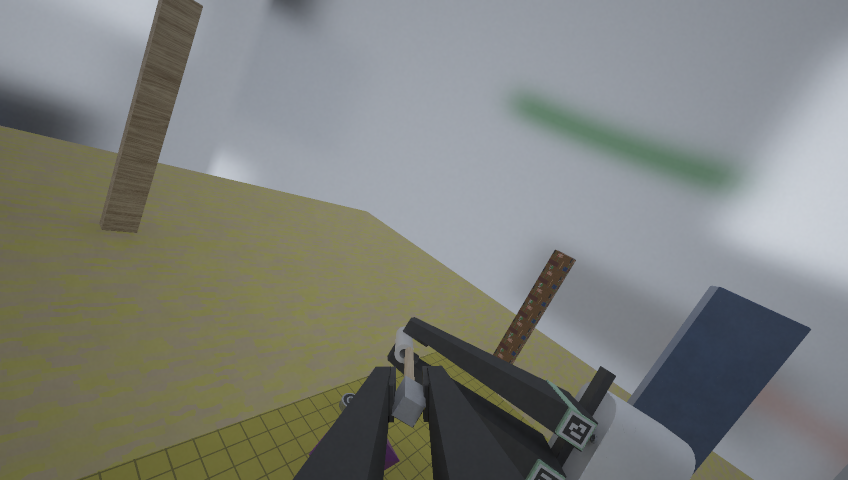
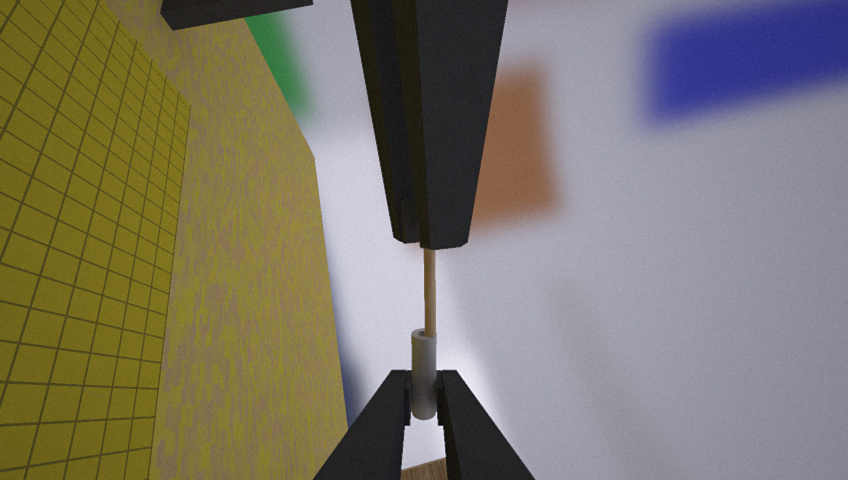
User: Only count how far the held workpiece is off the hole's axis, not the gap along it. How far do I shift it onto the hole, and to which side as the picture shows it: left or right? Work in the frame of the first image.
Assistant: 3 mm to the left

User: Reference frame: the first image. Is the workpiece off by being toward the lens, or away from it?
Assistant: Toward the lens, 1 mm.

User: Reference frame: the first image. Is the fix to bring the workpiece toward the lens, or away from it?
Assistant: Away from the lens, 1 mm.
